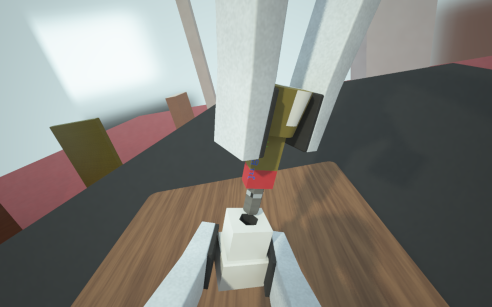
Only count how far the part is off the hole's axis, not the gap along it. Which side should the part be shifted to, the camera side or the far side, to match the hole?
The camera side, 2.6 mm.
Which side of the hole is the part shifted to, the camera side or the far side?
The far side, 2.6 mm.
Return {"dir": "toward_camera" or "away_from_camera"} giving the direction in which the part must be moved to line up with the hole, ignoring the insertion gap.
{"dir": "toward_camera"}
